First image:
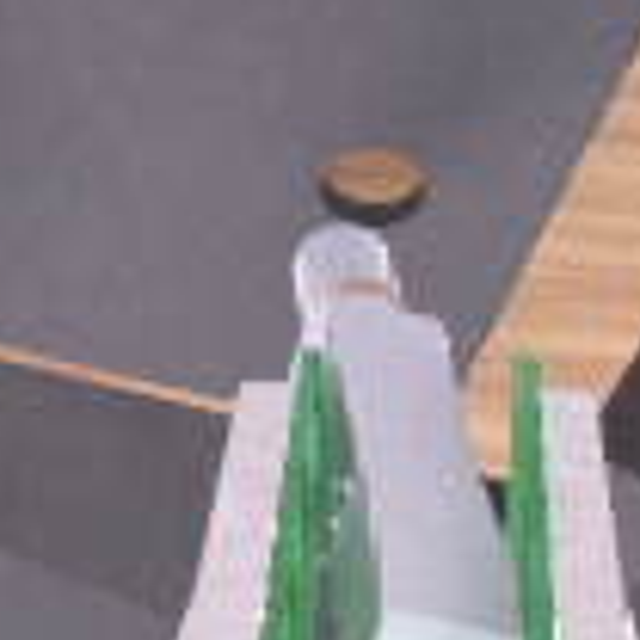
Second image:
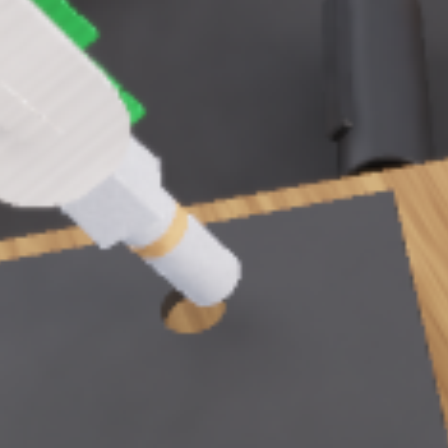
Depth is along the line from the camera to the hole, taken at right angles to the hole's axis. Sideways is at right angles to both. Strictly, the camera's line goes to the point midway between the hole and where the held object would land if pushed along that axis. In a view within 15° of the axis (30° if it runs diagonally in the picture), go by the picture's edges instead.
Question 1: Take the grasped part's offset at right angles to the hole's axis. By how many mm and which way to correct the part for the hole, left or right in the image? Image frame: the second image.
3.5 mm left

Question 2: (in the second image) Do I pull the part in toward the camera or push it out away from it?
Push it out away from the camera, 1.6 mm.

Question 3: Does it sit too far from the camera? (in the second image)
No.

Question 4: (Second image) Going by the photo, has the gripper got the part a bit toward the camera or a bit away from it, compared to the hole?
A bit toward the camera, 1.6 mm.

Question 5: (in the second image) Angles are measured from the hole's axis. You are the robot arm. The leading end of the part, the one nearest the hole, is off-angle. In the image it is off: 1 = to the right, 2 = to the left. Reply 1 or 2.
1

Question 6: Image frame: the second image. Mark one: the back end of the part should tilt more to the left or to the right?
right
